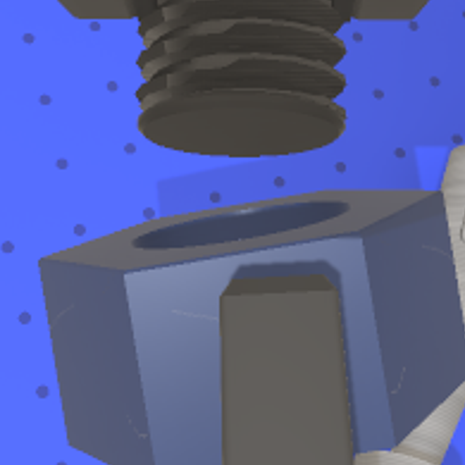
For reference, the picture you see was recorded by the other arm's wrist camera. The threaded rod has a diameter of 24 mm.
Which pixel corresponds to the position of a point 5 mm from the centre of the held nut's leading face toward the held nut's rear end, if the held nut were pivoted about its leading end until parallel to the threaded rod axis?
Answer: [240, 270]
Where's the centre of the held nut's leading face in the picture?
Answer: [241, 223]
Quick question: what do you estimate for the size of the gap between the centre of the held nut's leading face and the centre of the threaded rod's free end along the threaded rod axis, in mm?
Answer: 9.9
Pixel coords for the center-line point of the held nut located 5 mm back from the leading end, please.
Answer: [248, 269]
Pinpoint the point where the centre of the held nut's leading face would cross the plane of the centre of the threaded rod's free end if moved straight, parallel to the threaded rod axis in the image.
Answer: [242, 134]
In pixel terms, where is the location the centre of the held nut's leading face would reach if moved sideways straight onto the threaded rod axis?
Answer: [240, 223]
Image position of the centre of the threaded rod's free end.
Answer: [241, 134]
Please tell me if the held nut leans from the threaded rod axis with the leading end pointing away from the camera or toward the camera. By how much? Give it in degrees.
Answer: 18° toward
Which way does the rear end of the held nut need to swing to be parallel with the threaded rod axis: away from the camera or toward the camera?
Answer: Toward
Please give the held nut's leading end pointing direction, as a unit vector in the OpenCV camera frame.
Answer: [-0.16, -0.99, -0.01]
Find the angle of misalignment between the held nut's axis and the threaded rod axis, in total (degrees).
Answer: 20
